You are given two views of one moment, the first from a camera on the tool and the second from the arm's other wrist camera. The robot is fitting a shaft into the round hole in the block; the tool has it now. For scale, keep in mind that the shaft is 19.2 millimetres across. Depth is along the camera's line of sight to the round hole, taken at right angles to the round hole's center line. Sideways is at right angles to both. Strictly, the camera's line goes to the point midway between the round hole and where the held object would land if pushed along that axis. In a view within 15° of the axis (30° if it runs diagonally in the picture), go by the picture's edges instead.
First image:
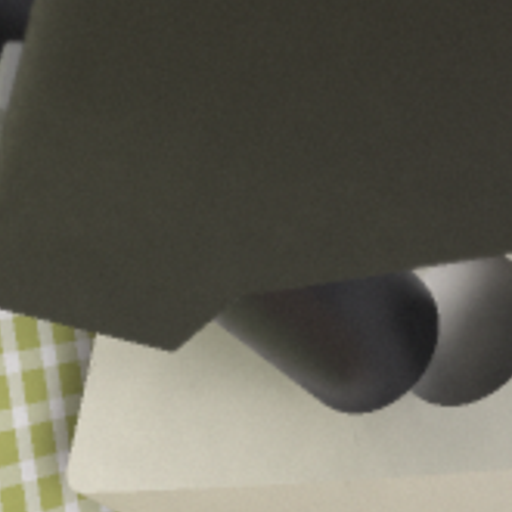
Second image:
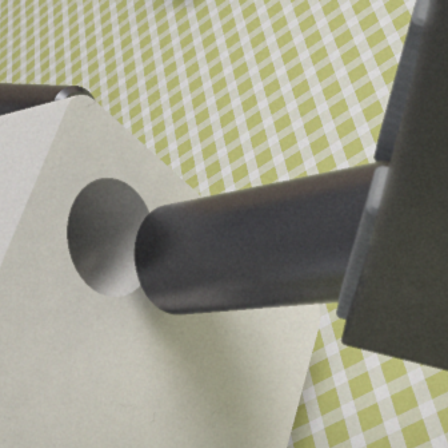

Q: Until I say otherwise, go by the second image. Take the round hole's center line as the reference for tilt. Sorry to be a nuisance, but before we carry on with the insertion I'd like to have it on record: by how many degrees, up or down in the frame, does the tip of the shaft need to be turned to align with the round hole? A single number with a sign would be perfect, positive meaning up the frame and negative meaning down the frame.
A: +3°

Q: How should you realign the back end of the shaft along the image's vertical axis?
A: Tilt it down

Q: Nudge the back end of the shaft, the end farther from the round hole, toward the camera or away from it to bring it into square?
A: Away from it

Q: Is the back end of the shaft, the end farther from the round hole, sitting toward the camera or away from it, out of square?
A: Toward the camera

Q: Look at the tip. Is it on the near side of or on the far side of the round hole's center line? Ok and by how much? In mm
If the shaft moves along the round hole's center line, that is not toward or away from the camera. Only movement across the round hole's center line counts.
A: 10.3 mm to the far side

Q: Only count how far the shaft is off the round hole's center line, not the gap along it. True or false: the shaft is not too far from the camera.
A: False

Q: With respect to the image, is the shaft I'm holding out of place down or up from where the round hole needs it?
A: down
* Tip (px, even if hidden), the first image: x=375, y=344
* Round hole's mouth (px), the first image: x=464, y=327
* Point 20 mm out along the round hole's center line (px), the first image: x=386, y=252
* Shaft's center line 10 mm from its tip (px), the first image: x=338, y=312
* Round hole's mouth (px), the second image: x=113, y=237
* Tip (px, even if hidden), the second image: x=167, y=260
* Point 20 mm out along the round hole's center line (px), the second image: x=203, y=228
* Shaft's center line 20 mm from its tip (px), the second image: x=254, y=248
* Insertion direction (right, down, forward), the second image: [-0.77, 0.01, 0.64]
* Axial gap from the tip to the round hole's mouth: 2.1 mm
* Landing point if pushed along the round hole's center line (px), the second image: x=158, y=261
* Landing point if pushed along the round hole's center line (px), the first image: x=383, y=351
